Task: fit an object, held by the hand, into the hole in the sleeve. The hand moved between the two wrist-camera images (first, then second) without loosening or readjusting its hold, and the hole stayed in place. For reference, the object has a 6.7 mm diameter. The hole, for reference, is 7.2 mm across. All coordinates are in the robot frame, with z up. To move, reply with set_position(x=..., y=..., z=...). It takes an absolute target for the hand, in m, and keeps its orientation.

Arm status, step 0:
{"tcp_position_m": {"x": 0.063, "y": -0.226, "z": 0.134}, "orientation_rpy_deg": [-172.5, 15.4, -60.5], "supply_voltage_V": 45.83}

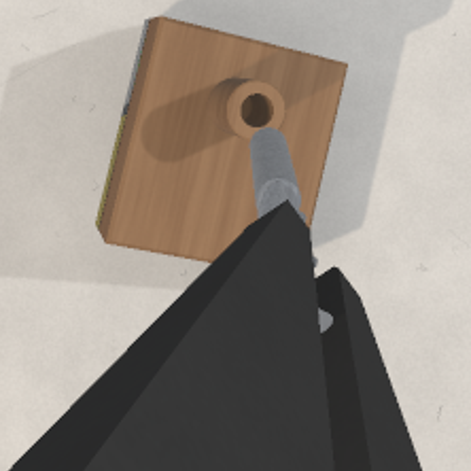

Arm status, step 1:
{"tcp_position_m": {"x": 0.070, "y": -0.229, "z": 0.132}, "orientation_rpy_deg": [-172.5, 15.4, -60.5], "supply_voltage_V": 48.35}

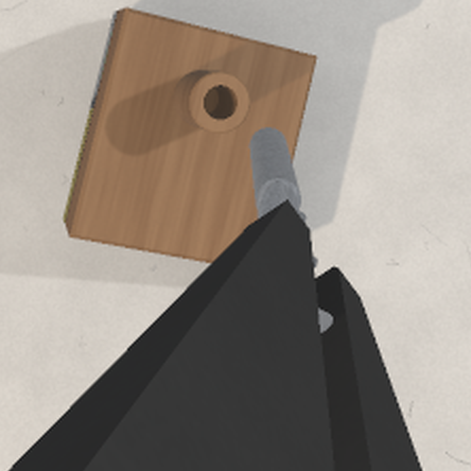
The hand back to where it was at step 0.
set_position(x=0.063, y=-0.226, z=0.134)
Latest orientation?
[-172.5, 15.4, -60.5]
